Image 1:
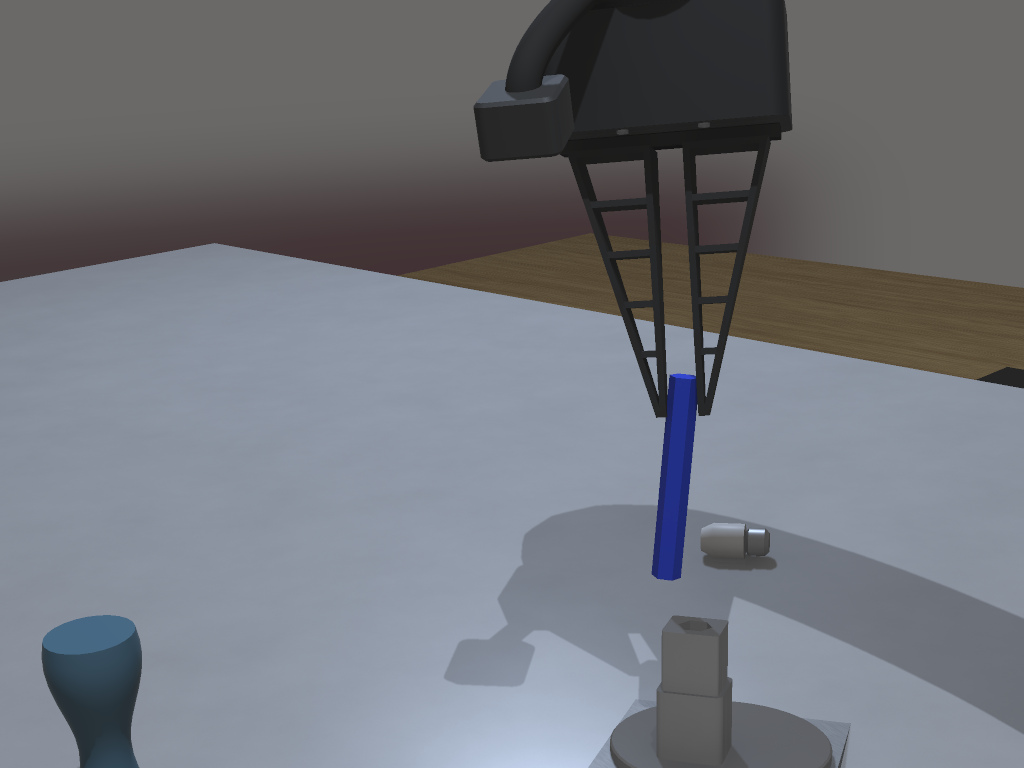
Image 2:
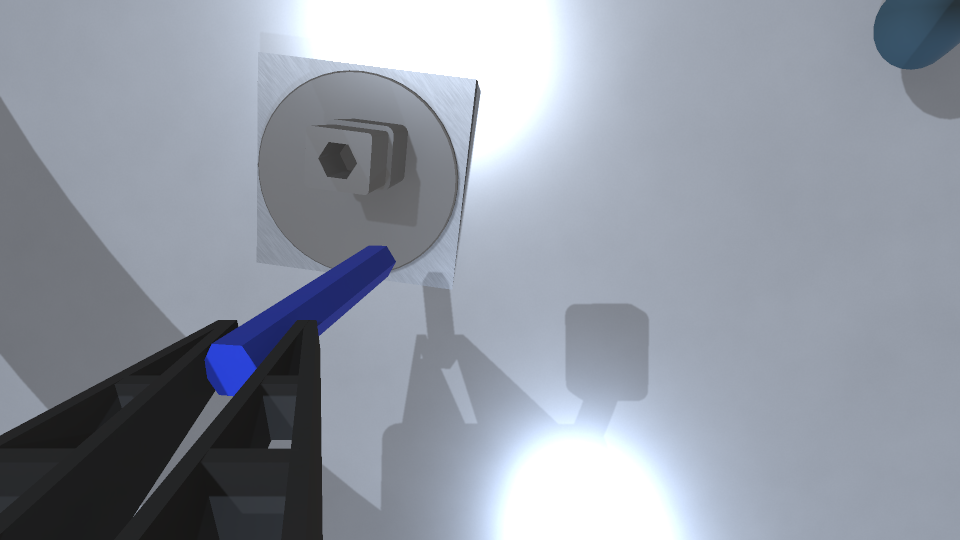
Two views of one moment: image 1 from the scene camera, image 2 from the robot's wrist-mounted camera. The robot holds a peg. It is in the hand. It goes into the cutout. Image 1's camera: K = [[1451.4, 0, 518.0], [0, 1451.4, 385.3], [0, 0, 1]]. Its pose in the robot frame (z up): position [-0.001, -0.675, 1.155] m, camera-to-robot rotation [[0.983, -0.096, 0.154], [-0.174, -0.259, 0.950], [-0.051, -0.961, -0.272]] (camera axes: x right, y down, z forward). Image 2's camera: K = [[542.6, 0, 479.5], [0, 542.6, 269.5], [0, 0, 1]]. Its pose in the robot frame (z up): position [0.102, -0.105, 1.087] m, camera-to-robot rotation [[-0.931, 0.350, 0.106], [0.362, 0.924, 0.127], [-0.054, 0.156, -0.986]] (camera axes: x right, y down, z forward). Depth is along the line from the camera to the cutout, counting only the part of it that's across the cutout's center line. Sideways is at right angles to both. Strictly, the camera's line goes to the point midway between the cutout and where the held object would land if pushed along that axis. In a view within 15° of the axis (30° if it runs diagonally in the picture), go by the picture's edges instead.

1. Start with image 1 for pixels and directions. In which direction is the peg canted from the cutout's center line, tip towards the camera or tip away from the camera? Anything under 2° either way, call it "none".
none
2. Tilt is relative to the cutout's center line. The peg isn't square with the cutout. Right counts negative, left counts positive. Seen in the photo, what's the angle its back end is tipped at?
-5°
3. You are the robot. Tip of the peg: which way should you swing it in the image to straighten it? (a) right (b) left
a
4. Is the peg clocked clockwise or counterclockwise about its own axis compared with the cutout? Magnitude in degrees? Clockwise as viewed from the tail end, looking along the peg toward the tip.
7° counterclockwise
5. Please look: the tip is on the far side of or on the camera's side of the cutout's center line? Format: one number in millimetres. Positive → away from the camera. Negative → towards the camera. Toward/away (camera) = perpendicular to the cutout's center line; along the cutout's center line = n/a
35.9
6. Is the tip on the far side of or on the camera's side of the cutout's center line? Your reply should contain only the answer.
Far side
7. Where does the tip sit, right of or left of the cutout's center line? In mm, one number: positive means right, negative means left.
-12.7
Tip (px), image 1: x=666, y=576
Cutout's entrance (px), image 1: x=695, y=625
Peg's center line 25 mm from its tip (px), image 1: x=671, y=521
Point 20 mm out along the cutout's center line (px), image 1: x=695, y=579
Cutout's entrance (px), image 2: x=337, y=160
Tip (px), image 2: x=378, y=260
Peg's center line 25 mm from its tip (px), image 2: x=352, y=280
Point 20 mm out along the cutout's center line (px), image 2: x=318, y=165
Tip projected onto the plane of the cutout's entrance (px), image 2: x=385, y=253
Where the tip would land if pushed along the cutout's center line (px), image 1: x=666, y=599
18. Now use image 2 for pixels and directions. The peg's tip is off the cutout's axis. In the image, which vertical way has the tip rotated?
Down
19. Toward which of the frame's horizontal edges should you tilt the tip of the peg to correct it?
Toward the top edge
